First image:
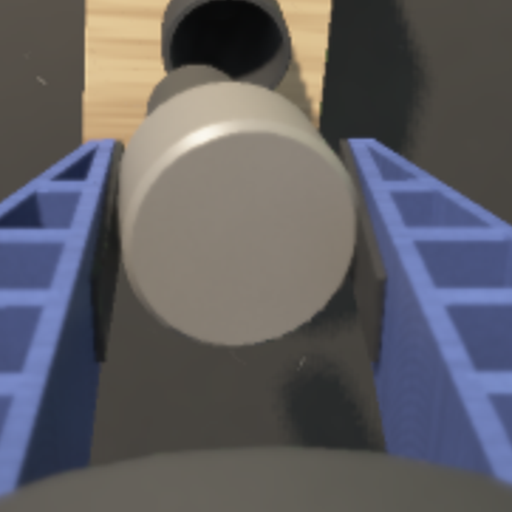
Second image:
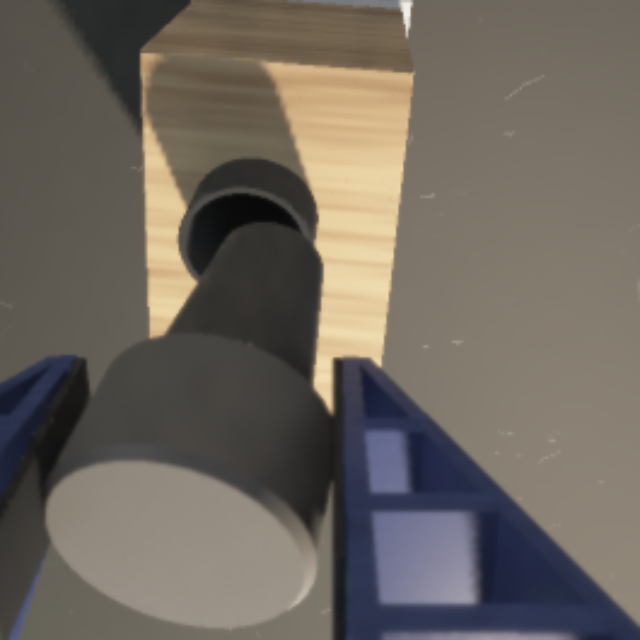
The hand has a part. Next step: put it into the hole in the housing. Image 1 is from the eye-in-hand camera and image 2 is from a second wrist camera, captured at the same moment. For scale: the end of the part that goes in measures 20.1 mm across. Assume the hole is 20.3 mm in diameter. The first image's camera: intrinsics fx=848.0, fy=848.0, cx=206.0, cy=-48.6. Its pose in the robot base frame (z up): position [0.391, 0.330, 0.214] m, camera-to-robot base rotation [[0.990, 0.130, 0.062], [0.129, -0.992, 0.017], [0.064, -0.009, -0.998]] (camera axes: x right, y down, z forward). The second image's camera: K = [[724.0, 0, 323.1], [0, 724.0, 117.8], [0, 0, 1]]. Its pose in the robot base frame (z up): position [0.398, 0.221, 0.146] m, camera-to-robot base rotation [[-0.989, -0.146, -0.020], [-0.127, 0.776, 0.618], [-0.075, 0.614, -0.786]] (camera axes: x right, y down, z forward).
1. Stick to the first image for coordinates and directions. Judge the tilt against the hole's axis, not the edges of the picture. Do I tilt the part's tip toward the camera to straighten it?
Yes.
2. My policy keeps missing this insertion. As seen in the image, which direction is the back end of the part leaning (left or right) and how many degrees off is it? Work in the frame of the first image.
Right, 7 degrees
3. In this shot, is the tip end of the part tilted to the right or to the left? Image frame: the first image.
It's tilted to the left.
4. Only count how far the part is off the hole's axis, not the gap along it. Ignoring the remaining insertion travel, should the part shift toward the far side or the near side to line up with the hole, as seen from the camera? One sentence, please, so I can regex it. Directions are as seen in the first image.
It should shift toward the near side.
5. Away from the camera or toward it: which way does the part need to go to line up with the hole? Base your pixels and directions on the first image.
toward
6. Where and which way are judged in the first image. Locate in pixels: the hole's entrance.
[227, 51]
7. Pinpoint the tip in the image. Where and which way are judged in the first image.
[194, 111]
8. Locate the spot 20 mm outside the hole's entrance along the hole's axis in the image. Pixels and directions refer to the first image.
[236, 103]
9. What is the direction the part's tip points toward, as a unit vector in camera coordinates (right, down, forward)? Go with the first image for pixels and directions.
[-0.15, -0.16, 0.98]
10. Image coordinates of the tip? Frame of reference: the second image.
[271, 265]
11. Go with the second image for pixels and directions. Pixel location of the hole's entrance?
[245, 247]
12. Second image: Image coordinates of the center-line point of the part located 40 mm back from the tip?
[182, 522]
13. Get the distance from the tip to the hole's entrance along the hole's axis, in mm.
12.9 mm
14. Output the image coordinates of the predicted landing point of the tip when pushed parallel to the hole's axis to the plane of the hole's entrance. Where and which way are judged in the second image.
[281, 222]
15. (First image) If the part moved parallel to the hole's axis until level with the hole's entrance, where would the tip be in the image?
[192, 77]
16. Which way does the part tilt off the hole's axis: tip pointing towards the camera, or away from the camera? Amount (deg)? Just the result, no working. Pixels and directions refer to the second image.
towards, 8 degrees
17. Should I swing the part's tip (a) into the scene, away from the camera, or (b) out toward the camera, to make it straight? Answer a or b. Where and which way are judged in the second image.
a
